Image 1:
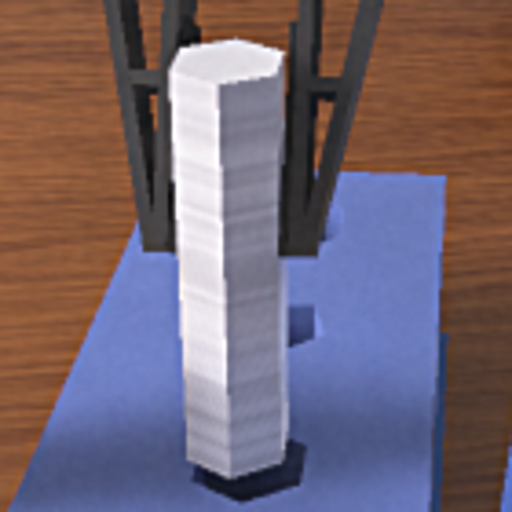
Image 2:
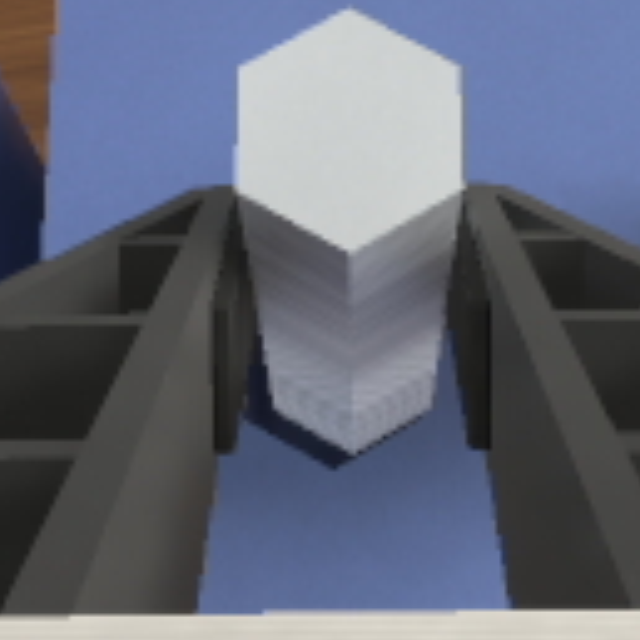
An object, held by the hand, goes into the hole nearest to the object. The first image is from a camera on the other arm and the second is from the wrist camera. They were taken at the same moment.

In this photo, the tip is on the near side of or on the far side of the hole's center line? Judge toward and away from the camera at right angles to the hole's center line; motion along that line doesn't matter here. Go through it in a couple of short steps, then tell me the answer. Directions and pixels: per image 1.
Image 1: tip at (238, 444), hole at (250, 463)
Image 2: tip at (352, 364), hole at (333, 367)
Let g be the gap along the axis, d the offset away from image 1's camera, and s the offset to the right in image 1
s ≈ -1.6 mm
In image 1 it looks 2.8 mm out along the axis: 0.79 g + 0.61 d = 2.8
In image 2 it looks 0.2 mm out along the axis: 0.23 g - 0.97 d - 0.11 s = 0.2
Solving: g = 3.0 mm, d = 0.7 mm
Final answer: Far side
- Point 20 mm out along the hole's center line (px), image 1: (247, 349)
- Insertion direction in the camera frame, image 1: [-0.04, 0.92, 0.40]
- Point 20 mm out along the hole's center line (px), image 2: (330, 309)
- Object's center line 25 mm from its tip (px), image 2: (351, 288)
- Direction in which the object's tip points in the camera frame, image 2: [-0.02, 0.39, 0.92]
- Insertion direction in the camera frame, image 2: [-0.02, 0.39, 0.92]
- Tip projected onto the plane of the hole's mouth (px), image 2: (352, 372)
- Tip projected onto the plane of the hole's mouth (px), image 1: (239, 461)
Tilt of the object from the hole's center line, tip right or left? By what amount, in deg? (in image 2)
0°
